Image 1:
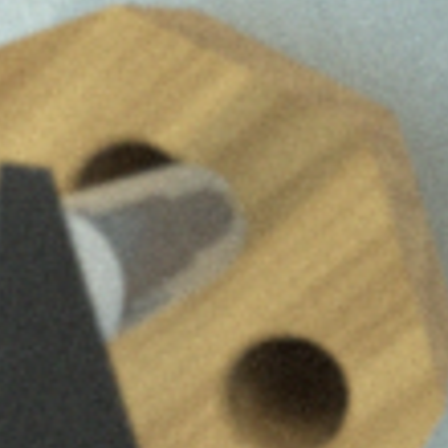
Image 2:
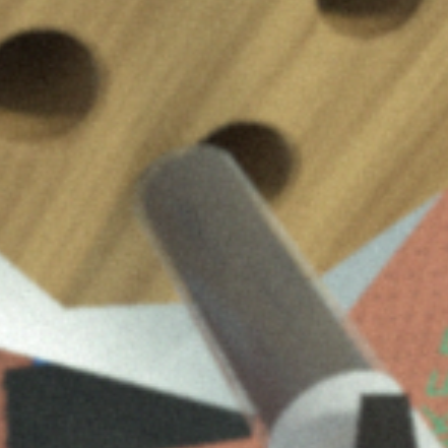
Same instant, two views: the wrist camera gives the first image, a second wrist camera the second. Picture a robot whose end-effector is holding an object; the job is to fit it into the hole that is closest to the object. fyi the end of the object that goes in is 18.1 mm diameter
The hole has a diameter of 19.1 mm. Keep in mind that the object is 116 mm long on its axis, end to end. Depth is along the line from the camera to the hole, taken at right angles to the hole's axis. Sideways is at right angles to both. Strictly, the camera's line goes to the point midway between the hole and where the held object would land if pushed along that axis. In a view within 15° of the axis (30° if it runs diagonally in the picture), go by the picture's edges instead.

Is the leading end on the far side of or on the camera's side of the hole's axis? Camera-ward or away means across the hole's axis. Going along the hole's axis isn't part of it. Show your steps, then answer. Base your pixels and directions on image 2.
Image 2: leading end at (185, 190), hole at (239, 175)
Image 1: leading end at (188, 224), hole at (130, 203)
Let g be the gap along the axis, d the offset away from image 2's camera, and s the offset to the right in image 2
s ≈ -8.8 mm
In image 2 it looks -2.7 mm out along the axis: 0.59 g + 0.81 d + 0.04 s = -2.7
In image 1 it looks 6.3 mm across the axis (down is positive): -0.97 d - 0.26 s = 6.3
Solving: g = 1.7 mm, d = -4.1 mm
Answer: camera's side
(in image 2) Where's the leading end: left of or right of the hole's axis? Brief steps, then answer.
Leading end at (185, 190), hole at (239, 175)
Gap along the axis ≈ 1.7 mm
Pushed straight in, it lands at (182, 185)
Its miss has a component of 54.2 px left
Scale that way ≈ 6.16 px/mm
Offset = 54.2 / 6.16 = 8.8 mm
Answer: left
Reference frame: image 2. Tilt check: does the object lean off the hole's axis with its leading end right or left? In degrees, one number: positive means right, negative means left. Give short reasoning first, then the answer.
Leading end at (185, 190)
50 mm back along its center line: (312, 390)
If it were straight, that would be at (296, 393)
The difference has a component of 15.9 px right
At about 7.97 px/mm, that's 15.9 / 7.97 = 2.0 mm
Its tail end leans asin(2.0 / 50) = 2° that way, so its leading end points left
Answer: -2
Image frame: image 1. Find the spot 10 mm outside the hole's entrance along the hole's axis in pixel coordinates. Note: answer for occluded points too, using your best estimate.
(111, 212)
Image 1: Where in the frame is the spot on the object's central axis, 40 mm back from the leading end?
(97, 264)
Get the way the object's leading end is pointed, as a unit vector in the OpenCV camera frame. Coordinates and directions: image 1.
[0.40, -0.08, 0.91]
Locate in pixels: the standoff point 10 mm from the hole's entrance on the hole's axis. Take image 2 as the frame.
(259, 207)
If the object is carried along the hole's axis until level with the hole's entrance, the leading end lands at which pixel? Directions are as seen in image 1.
(190, 222)
